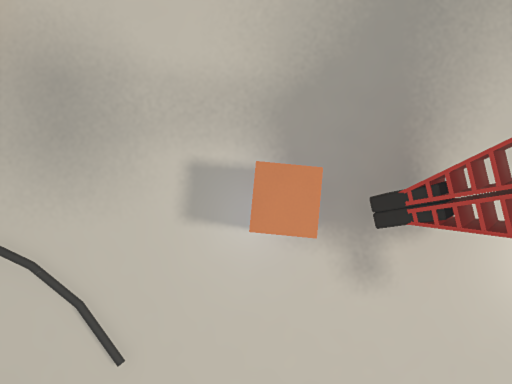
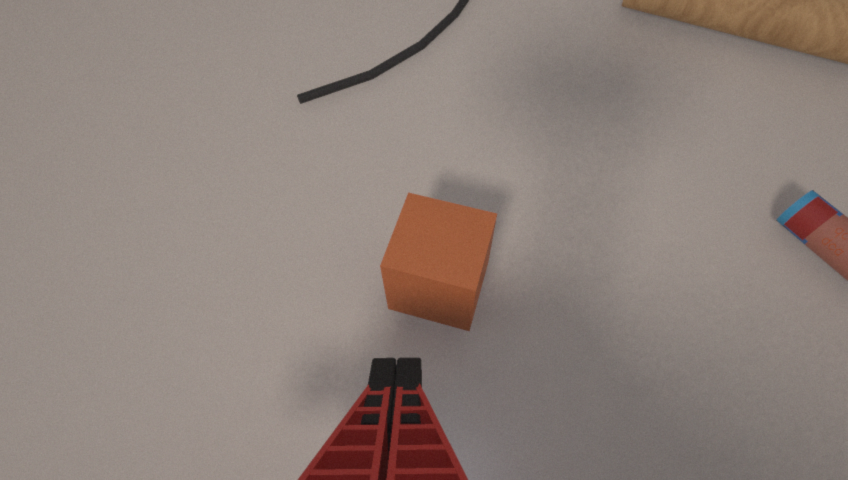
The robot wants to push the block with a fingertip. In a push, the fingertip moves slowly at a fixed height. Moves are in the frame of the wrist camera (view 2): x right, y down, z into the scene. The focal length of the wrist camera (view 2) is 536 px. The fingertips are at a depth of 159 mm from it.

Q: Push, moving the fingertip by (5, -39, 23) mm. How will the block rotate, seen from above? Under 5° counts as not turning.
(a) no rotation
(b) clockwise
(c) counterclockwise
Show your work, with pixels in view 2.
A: The push goes from (397, 387) to (415, 254).
In view 2, it goes mostly up.
The center of mass is at (439, 263).
The push's line passes left of the center of mass.
Pushing up, left of the center of mass, turns it clockwise.
Answer: b

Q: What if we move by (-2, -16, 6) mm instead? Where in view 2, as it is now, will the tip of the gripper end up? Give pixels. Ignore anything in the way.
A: (392, 331)

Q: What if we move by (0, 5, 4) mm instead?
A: (398, 400)

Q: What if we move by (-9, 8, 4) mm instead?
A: (367, 409)

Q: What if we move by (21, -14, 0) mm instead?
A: (468, 340)

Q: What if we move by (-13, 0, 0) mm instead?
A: (353, 387)
